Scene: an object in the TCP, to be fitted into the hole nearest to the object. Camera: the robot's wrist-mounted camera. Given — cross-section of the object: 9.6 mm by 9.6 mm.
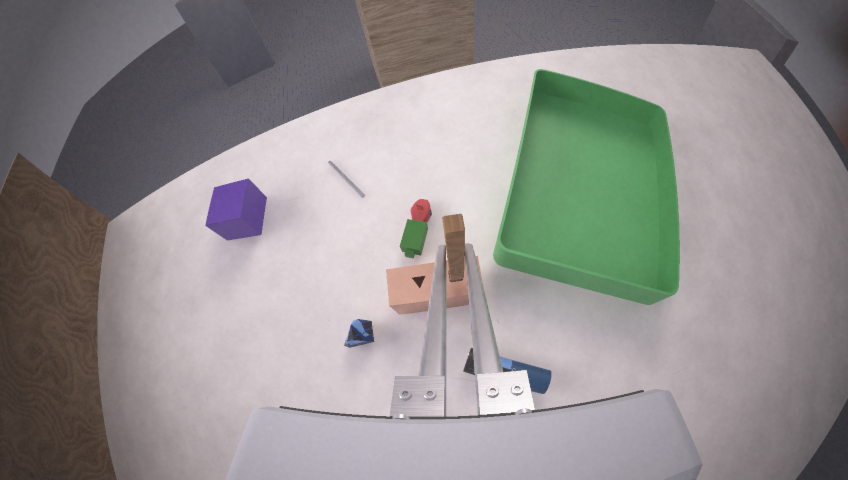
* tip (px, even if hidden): (456, 273)
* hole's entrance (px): (455, 275)
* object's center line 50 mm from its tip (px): (454, 246)
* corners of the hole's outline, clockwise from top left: (448, 269), (461, 267), (463, 280), (449, 282)
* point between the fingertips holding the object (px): (454, 246)
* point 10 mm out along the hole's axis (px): (455, 271)
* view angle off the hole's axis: 16°
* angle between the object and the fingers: 53°
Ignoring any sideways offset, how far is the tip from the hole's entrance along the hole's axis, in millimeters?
Unclear from this far: about 13 to 39 mm. A closer look would settle it.
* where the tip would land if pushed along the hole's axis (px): (456, 282)
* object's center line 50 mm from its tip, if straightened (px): (454, 246)
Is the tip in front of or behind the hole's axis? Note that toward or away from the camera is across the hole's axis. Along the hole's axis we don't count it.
in front
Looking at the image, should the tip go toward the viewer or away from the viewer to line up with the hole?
away
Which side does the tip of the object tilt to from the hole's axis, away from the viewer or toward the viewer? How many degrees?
0°
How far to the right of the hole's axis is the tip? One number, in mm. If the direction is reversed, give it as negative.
1
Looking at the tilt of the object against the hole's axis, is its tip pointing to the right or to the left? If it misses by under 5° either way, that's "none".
none
